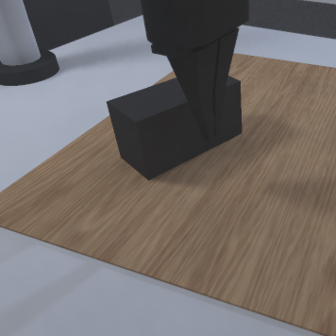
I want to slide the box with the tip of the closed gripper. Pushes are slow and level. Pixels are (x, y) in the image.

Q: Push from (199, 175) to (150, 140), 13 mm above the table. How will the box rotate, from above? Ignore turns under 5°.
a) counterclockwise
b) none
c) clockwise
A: c
